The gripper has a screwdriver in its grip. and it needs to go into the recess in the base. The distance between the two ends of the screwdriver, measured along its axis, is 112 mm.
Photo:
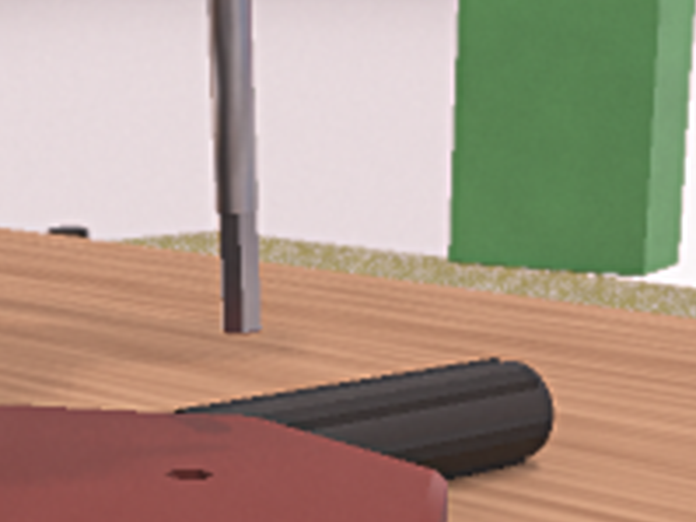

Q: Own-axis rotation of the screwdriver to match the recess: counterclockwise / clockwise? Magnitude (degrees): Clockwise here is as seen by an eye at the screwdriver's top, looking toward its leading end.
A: Can't tell exactly from this view: probably between 44 deg clockwise and 6 deg clockwise. I'd look again from closer, or from another side.
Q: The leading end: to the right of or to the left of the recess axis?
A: right
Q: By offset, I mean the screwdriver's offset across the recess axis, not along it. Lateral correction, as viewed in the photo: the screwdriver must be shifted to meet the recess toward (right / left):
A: Left
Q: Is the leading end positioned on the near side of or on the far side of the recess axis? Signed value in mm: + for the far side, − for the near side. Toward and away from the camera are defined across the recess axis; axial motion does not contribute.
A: 10.3
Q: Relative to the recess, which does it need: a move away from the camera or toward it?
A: toward
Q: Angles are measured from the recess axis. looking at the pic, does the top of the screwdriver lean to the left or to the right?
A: left
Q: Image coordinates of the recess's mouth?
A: (189, 474)
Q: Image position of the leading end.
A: (242, 331)
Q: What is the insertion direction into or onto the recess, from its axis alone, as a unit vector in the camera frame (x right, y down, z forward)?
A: [-0.01, 0.98, 0.20]
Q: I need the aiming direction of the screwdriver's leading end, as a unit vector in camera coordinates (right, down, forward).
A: [0.05, 0.98, 0.21]
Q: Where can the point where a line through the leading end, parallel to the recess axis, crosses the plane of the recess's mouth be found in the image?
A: (240, 446)
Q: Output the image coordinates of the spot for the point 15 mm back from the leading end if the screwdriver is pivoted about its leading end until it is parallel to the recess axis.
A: (245, 148)
